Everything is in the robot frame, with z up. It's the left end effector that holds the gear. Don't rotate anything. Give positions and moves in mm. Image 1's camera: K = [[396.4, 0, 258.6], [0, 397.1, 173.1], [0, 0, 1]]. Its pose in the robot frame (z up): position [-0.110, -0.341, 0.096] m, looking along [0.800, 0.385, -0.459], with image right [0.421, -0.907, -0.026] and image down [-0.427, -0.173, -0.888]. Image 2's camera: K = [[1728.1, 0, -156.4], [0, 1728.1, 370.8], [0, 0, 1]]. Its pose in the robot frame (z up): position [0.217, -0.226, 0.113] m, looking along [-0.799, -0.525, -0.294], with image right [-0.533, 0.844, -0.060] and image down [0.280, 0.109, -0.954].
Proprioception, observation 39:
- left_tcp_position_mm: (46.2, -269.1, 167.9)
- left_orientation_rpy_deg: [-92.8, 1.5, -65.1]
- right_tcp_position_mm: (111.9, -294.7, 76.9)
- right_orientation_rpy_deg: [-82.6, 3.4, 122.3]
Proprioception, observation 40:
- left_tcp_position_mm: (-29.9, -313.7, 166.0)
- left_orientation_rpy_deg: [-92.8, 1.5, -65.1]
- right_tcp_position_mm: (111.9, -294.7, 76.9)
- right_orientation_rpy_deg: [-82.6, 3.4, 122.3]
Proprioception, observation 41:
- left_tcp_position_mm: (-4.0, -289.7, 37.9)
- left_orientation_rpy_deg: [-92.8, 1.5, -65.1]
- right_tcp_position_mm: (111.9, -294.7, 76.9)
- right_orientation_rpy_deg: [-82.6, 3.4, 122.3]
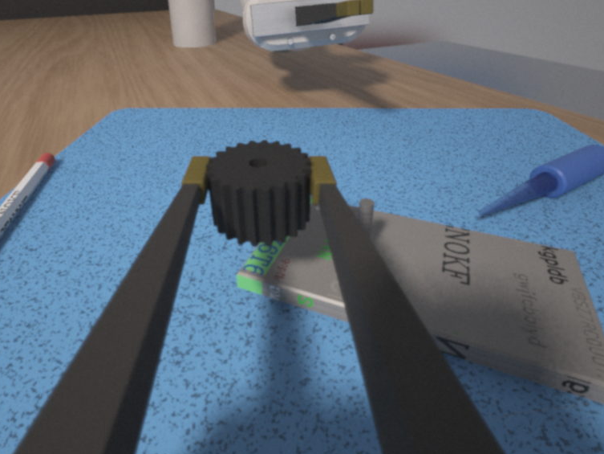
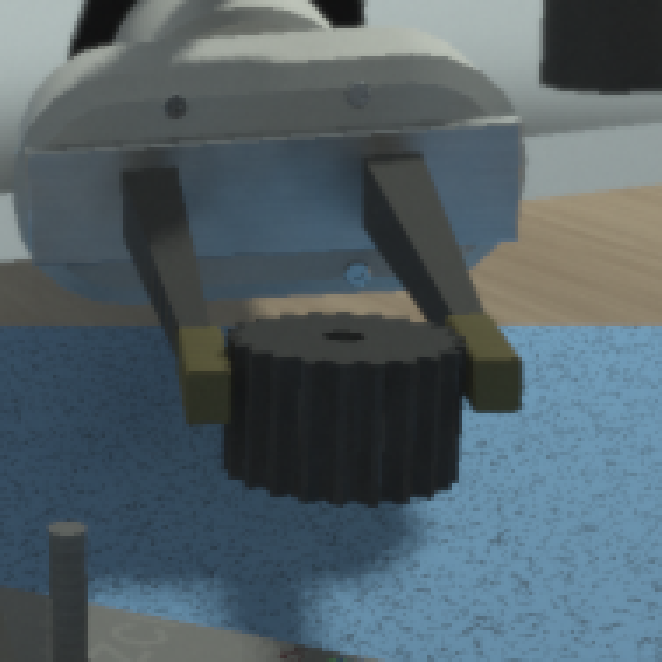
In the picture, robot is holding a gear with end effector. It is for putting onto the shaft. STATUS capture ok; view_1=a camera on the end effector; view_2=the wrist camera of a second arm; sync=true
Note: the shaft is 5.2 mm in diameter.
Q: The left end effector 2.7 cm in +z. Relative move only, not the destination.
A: (0.0, 0.0, 27.0)
